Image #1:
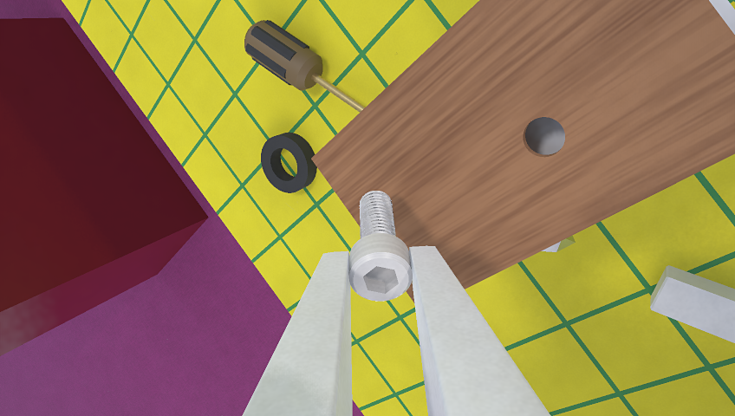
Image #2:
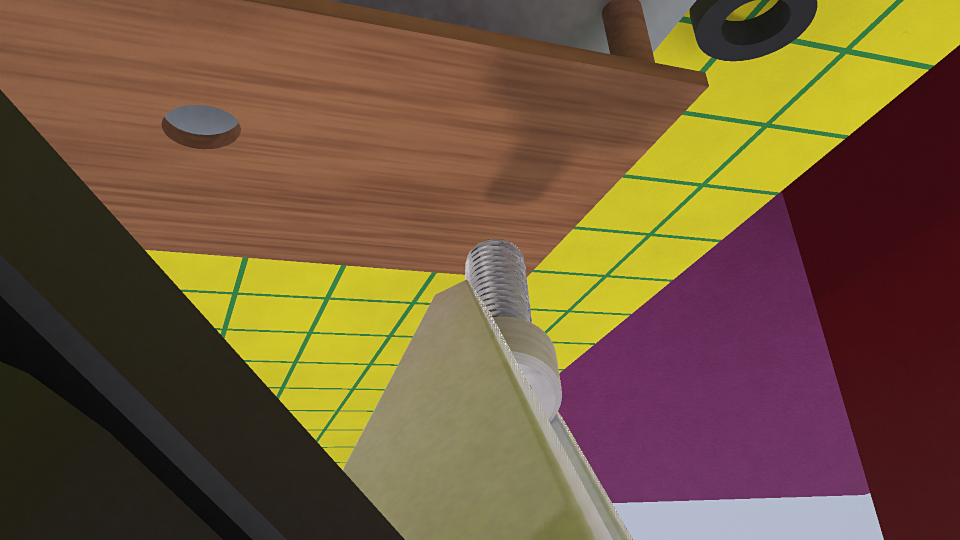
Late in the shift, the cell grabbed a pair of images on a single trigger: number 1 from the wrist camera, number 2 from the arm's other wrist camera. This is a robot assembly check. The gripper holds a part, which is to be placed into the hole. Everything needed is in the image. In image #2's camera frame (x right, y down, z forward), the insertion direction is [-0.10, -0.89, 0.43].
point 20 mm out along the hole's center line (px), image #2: (195, 289)
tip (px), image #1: (375, 203)
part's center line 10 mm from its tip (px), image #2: (497, 305)
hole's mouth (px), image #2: (201, 127)
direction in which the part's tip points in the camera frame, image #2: [-0.02, -0.53, 0.85]
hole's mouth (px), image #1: (543, 137)

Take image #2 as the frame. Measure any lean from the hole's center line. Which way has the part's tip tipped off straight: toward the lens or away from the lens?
Away from the lens, by 32°.

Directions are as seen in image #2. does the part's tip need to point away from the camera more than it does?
no
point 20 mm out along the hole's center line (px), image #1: (520, 161)

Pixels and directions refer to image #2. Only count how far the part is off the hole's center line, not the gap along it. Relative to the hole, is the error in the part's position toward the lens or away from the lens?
Away from the lens
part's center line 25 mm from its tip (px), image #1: (380, 269)

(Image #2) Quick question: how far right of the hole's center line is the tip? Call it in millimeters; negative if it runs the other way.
34.3

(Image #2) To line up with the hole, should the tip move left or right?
left
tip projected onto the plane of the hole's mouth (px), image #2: (487, 205)
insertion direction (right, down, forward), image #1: [0.50, -0.33, 0.80]
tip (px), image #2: (494, 262)
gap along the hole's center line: 8.7 mm
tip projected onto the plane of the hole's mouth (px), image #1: (392, 192)

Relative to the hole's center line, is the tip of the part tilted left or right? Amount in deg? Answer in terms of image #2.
right, 7 degrees

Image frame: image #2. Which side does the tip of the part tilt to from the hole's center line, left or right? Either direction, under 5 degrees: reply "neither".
right
